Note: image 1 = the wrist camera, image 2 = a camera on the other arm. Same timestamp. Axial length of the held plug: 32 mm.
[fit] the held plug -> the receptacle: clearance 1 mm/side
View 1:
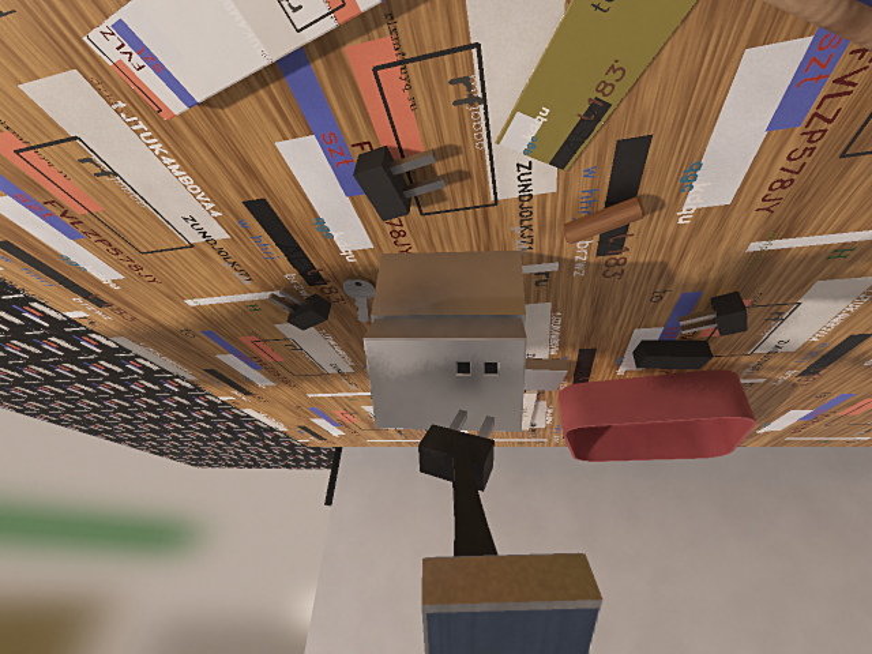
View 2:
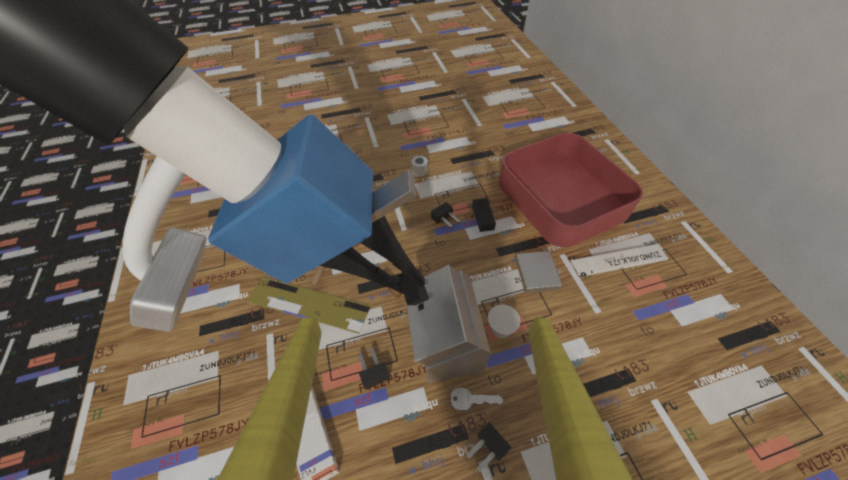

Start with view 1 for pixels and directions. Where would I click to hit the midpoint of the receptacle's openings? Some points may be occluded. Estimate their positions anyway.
(477, 369)

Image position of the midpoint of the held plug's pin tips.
(476, 416)

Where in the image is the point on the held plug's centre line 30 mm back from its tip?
(451, 465)

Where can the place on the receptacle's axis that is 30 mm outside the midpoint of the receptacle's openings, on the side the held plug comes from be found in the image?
(476, 411)

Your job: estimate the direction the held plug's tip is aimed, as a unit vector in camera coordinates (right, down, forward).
[0.39, -0.39, 0.83]

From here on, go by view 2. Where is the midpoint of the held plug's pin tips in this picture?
(428, 288)

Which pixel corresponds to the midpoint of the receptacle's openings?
(419, 300)

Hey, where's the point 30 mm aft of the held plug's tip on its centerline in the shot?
(409, 286)

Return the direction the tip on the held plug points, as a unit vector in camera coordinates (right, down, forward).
[0.49, 0.16, 0.86]

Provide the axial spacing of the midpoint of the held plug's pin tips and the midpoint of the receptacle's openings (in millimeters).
10.8 mm

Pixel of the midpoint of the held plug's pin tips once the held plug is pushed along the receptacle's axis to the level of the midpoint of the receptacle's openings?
(435, 292)

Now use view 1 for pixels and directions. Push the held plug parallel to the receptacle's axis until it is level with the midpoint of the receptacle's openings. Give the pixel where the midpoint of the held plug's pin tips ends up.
(477, 401)

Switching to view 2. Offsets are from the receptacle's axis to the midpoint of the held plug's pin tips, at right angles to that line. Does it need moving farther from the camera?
Yes.

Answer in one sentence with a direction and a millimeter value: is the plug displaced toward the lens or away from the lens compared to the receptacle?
It is displaced 11.8 mm toward the lens.

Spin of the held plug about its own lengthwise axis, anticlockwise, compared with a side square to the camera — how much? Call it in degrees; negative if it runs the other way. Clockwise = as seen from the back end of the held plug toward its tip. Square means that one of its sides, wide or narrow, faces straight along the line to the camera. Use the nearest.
27

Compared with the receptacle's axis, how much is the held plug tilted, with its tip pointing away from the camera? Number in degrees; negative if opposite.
13

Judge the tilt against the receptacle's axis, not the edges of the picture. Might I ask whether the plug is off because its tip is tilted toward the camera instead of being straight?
No

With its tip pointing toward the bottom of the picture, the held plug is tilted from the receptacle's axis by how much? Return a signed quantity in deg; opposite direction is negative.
-12

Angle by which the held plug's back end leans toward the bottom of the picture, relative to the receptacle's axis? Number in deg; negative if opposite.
12
